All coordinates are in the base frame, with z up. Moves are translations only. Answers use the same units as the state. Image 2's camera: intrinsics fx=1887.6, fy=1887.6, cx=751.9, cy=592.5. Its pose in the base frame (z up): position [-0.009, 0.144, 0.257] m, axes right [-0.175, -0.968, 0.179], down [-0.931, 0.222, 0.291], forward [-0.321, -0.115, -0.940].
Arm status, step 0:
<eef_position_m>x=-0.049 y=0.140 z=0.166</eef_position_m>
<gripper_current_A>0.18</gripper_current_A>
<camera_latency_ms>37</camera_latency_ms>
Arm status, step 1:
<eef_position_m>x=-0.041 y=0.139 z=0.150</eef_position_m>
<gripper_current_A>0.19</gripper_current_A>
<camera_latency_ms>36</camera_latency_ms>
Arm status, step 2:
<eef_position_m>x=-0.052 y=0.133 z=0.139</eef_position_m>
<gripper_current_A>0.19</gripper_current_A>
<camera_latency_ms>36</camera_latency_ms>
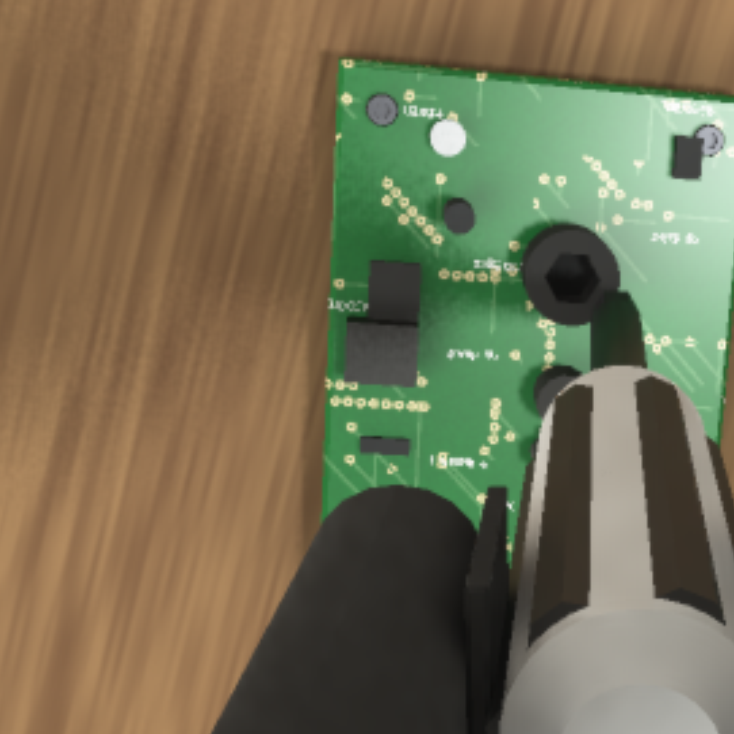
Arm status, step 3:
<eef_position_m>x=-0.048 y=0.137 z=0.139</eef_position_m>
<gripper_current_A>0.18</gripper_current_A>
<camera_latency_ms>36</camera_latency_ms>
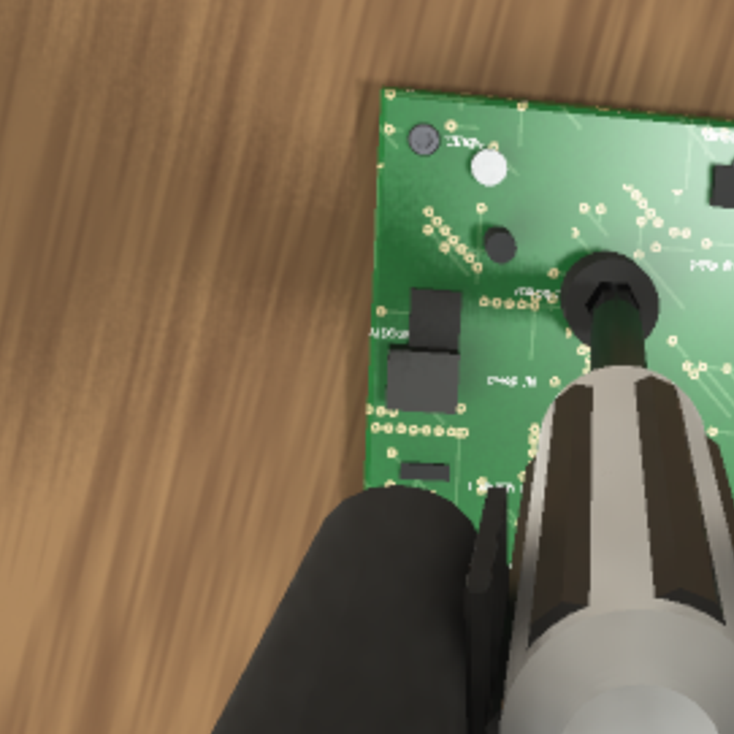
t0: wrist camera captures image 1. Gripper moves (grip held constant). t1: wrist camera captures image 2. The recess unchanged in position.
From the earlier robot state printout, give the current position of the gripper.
x=-0.048 y=0.137 z=0.139
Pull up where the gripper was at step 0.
x=-0.049 y=0.140 z=0.166
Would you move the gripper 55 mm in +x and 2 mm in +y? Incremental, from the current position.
x=0.055 y=0.002 z=0.000
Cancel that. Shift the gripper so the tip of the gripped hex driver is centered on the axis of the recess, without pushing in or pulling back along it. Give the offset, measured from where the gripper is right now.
x=0.001 y=0.000 z=0.000
